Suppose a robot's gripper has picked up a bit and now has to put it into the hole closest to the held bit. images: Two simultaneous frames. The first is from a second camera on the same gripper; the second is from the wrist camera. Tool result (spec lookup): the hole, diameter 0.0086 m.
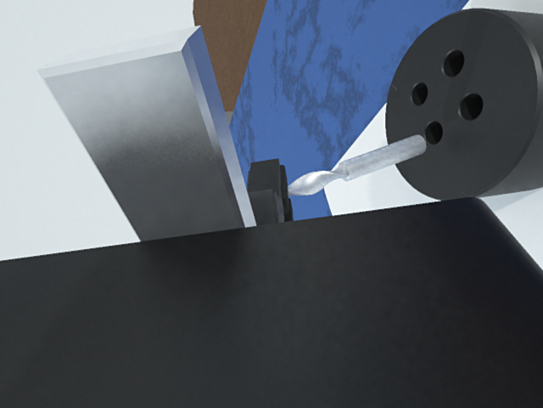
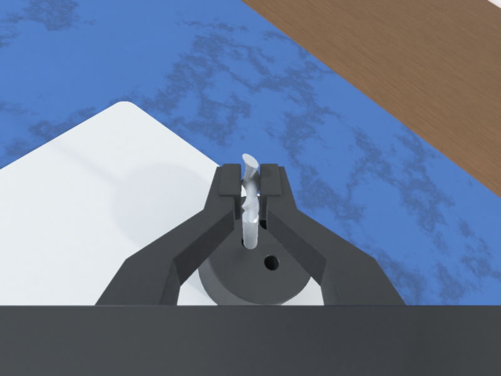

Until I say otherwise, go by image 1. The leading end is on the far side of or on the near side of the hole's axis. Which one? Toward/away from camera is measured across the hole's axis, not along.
Near side

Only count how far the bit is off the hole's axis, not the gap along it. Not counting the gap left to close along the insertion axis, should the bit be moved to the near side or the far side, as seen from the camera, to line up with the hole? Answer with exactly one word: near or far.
far

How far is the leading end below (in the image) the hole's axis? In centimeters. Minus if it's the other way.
0.37

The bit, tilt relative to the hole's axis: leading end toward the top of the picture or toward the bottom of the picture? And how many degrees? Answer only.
Up, 14.2°

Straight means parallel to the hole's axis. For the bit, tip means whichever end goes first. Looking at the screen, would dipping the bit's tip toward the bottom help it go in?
Yes

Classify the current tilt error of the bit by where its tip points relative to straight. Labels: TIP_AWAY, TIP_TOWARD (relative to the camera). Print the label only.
TIP_TOWARD

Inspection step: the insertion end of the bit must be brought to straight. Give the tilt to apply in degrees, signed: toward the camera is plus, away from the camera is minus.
-5.7°
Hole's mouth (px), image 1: (432, 133)
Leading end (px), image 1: (420, 143)
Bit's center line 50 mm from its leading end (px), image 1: (296, 188)
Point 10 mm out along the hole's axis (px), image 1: (411, 134)
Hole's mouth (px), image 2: (249, 241)
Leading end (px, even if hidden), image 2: (250, 243)
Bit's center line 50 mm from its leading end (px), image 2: (250, 195)
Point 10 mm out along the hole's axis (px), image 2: (253, 234)
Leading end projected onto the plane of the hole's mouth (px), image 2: (246, 249)
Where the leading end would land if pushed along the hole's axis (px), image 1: (440, 142)

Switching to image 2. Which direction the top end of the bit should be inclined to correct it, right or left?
It should be inclined to the right.
